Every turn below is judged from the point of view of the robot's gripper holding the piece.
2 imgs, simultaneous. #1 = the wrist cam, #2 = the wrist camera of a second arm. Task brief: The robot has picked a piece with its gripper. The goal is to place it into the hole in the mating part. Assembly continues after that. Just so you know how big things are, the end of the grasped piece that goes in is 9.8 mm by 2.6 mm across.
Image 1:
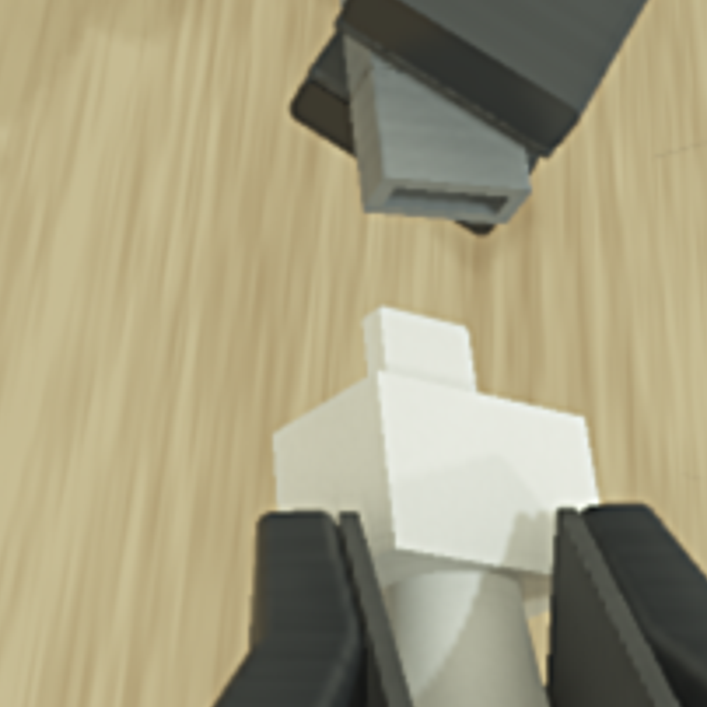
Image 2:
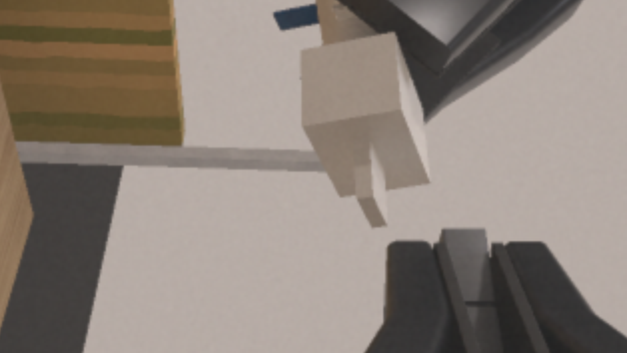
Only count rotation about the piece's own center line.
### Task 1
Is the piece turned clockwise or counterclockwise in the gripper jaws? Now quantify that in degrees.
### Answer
Clockwise, 30°
